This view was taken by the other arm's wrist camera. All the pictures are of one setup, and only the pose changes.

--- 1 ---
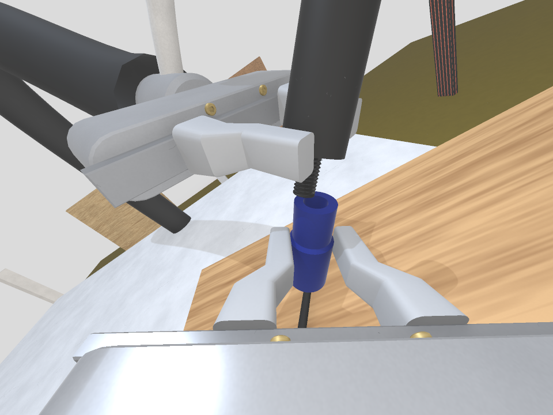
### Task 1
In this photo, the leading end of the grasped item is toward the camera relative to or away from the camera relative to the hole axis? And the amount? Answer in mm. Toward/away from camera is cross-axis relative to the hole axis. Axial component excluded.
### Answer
3 mm away
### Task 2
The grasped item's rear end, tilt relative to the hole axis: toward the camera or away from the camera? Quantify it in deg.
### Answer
12° away
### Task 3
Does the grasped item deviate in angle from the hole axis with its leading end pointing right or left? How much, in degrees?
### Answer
5° left
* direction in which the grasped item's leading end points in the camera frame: [-0.12, 0.92, 0.38]

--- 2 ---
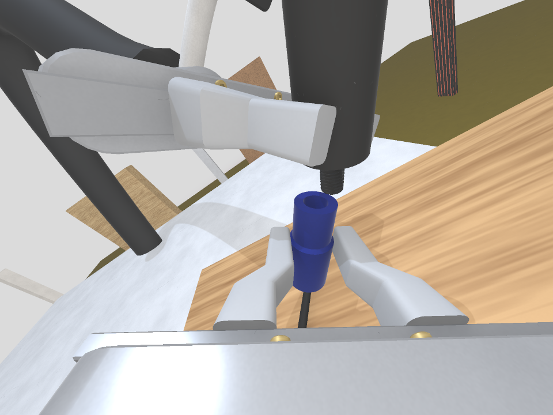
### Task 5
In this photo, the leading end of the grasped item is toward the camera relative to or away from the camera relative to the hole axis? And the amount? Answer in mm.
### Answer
8 mm away
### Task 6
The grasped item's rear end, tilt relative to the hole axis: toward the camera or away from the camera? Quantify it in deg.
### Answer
11° toward
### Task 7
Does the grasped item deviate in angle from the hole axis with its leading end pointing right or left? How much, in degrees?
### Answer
8° right
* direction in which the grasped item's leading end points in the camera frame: [0.19, 0.73, 0.65]

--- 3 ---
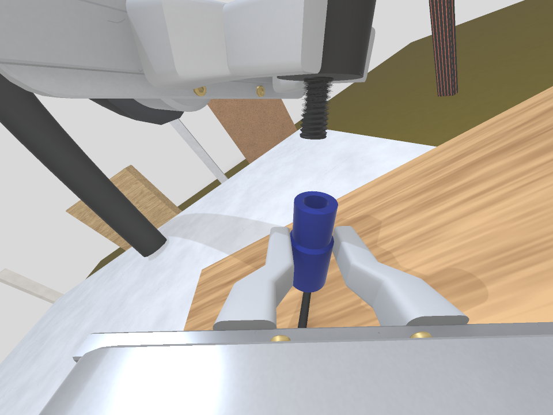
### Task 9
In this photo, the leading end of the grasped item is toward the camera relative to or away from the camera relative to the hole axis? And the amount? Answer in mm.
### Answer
2 mm away
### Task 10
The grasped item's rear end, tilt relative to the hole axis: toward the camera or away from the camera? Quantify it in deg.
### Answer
4° away
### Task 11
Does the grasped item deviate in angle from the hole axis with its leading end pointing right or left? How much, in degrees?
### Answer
0°
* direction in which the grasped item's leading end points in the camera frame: [-0.01, 0.87, 0.49]

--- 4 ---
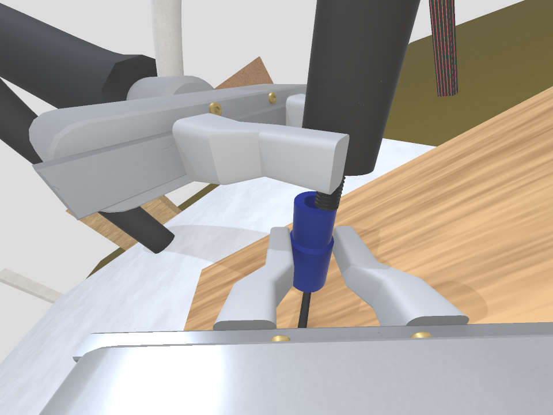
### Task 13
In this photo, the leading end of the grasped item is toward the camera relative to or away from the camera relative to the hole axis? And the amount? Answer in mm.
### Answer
2 mm toward
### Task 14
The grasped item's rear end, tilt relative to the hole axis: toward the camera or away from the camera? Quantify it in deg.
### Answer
4° away
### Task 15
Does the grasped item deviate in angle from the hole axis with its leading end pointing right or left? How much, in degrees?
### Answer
2° left
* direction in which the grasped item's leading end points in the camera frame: [-0.04, 0.87, 0.49]

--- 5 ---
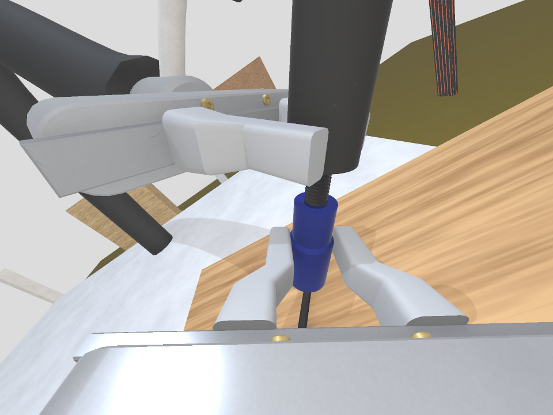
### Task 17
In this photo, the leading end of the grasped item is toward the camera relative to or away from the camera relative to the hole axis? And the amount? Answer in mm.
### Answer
0 mm
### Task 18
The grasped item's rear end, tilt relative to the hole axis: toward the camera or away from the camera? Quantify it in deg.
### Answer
0°
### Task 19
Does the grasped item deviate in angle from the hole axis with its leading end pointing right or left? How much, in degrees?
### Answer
0°
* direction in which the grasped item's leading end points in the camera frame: [0.01, 0.84, 0.54]

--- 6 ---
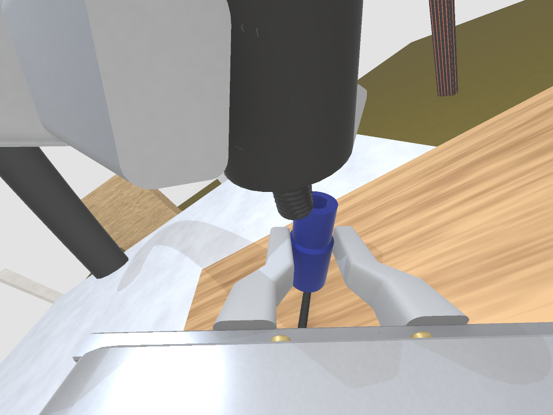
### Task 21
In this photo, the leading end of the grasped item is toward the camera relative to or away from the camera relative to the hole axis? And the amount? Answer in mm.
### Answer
27 mm toward
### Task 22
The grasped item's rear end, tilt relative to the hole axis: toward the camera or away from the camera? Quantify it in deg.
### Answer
14° toward
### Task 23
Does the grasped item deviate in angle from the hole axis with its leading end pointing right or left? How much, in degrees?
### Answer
8° right
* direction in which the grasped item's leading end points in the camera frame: [0.19, 0.69, 0.70]

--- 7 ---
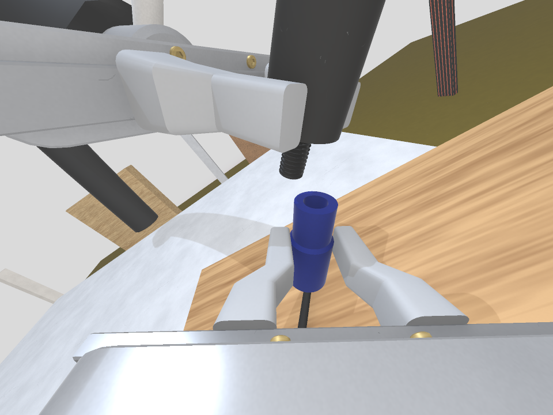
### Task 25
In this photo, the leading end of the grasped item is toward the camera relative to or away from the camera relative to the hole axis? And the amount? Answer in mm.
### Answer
0 mm
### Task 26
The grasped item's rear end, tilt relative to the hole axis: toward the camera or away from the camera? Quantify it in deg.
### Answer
6° toward
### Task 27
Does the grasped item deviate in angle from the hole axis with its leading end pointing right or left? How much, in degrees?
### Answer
10° left
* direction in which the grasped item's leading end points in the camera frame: [-0.15, 0.76, 0.63]

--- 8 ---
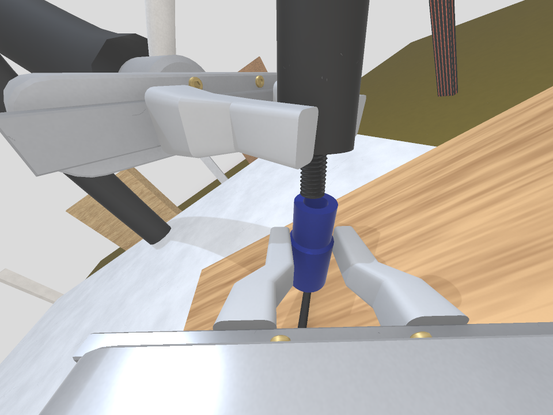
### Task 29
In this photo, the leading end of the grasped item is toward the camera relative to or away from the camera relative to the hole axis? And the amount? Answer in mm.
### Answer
3 mm toward
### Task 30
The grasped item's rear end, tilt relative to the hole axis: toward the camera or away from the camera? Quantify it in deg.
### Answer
7° away
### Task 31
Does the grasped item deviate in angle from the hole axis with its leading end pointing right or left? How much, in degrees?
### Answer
3° right
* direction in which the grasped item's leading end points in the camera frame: [0.03, 0.91, 0.42]
